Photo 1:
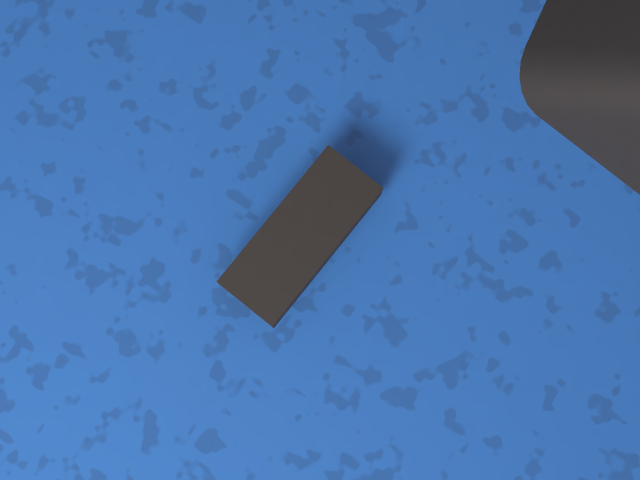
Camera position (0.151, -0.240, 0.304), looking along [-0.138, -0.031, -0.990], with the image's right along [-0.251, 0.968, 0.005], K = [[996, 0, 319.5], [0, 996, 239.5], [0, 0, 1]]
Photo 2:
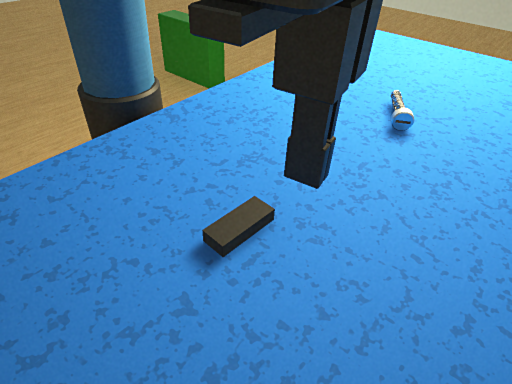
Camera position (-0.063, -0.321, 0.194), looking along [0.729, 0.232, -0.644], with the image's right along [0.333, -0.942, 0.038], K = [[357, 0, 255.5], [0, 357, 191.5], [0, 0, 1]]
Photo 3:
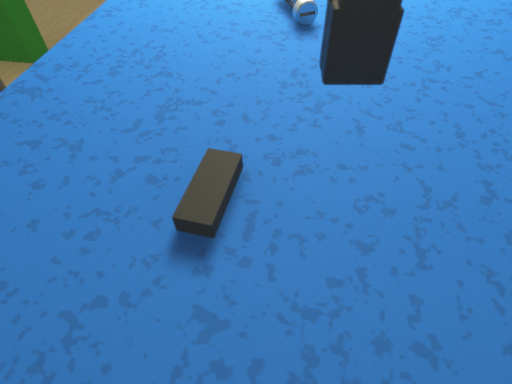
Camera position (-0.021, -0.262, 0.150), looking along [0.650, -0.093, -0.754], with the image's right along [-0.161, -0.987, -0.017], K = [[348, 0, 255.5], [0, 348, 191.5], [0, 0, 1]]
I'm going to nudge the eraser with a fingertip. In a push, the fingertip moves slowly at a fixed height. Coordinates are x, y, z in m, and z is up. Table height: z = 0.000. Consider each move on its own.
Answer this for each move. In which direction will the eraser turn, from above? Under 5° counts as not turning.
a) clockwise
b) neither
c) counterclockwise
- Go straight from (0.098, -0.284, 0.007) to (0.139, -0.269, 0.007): c
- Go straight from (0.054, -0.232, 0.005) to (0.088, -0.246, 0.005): b
